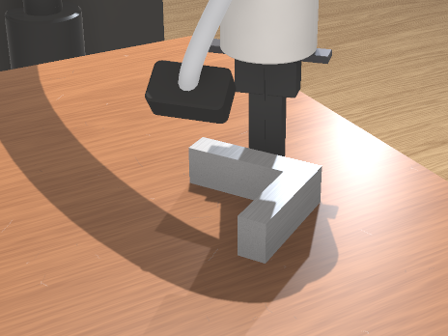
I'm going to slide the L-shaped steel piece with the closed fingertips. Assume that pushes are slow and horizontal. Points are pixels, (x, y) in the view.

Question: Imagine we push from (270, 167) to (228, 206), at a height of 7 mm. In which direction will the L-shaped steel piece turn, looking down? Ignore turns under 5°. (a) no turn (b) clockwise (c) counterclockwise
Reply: c
